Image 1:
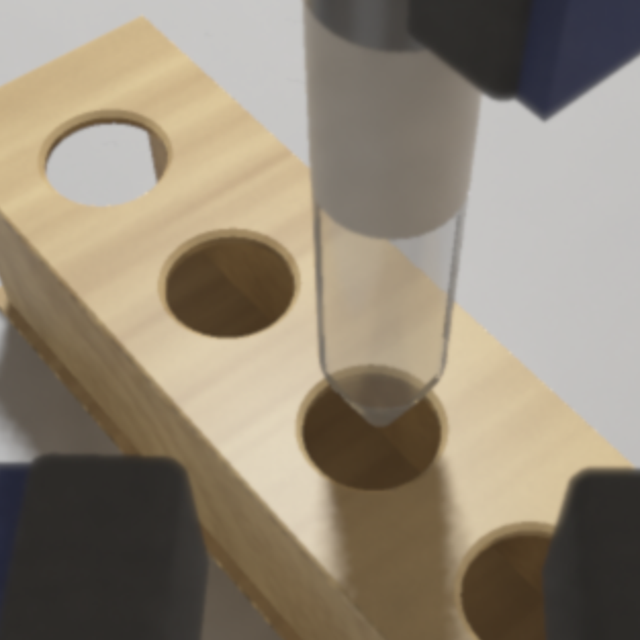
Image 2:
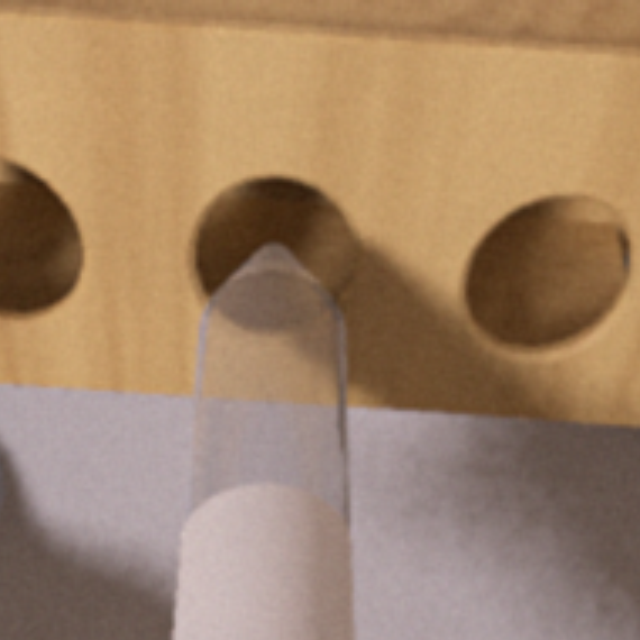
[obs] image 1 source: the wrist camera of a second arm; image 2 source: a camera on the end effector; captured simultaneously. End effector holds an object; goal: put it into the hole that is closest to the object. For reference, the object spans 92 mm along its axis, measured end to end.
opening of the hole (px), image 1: x=371, y=426
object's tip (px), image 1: x=380, y=413
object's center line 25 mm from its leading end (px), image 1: x=384, y=301
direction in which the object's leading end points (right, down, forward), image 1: [-0.01, 0.45, 0.89]
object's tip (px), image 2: x=273, y=260
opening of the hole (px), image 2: x=275, y=266
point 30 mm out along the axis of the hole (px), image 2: x=263, y=431
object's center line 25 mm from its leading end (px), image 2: x=270, y=404
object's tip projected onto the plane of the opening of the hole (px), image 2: x=274, y=253
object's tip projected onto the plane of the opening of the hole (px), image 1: x=379, y=420
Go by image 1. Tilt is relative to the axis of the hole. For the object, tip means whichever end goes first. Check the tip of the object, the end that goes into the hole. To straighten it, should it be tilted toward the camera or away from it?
Toward the camera
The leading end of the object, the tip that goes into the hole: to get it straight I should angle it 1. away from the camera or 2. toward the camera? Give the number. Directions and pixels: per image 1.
2
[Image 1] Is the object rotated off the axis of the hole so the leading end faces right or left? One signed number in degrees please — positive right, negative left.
0
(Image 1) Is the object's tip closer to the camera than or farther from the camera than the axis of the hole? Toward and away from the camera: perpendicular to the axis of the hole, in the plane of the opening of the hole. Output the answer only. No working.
farther
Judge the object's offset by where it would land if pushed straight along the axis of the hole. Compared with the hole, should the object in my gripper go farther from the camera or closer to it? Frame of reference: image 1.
It should go closer to the camera.
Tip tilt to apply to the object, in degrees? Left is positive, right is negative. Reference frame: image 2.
-2°
